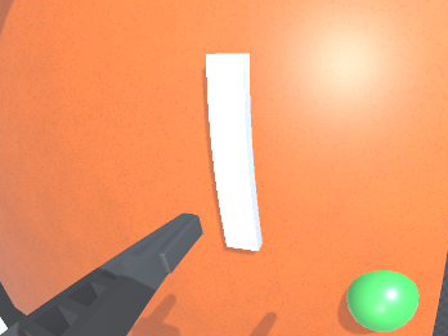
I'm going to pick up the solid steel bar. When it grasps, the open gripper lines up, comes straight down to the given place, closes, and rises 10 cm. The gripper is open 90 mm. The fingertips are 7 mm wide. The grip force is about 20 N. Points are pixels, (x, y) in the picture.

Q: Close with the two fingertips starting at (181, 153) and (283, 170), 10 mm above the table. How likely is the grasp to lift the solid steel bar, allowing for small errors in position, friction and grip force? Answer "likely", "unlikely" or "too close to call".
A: too close to call
